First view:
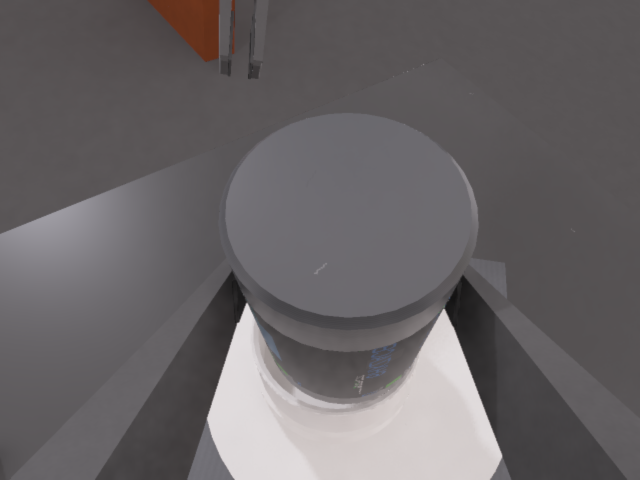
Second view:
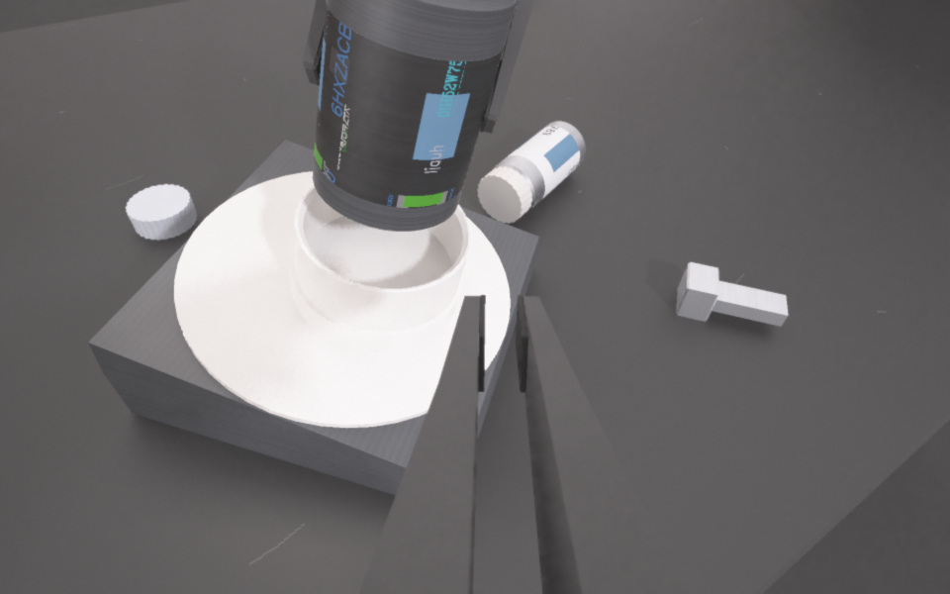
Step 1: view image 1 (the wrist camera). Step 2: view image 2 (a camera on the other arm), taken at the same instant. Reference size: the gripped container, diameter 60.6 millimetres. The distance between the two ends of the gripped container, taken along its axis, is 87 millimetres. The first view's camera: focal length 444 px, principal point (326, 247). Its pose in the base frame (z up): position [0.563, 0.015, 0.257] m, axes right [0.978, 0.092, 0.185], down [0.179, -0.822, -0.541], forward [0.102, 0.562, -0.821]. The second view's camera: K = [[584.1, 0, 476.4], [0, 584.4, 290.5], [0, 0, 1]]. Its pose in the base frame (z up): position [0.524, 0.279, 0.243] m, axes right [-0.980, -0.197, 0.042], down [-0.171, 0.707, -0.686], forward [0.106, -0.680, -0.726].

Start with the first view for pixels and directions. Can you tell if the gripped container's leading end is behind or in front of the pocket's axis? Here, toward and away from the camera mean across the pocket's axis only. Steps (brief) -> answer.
The first view: leading end at (343, 326), pocket at (336, 327)
The second view: leading end at (387, 187), pocket at (386, 223)
Let g be the gap along the axis, d the offset away from the first view's camera, and s the offset to the right in the first view
s ≈ 2.9 mm
In the first view it looks 0.4 mm out along the axis: 0.43 g + 0.9 d - 0.02 s = 0.4
In the second view it looks 14.8 mm out along the axis: 0.72 g - 0.68 d + 0.12 s = 14.8
Solving: g = 14.2 mm, d = -6.3 mm
Final answer: In front
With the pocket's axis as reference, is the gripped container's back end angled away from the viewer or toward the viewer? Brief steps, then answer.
If it were straight, the gripped container would be seen about 25° from end-on
It's seen about 19° from end-on
Its back end leans 25 - 19 = 6° toward the viewer, so its leading end points away from the viewer
Final answer: Toward
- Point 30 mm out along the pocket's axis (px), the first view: (337, 293)
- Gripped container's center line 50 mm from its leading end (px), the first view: (345, 272)
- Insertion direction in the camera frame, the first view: [0.00, 0.58, 0.82]
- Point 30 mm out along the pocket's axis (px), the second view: (394, 168)
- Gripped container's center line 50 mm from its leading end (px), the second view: (408, 74)
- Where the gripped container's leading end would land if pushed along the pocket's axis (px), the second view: (383, 212)
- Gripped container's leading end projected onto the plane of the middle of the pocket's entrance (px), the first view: (342, 341)
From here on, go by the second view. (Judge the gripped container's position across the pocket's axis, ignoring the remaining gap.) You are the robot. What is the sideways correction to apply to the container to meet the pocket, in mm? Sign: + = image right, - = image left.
+1.7 mm
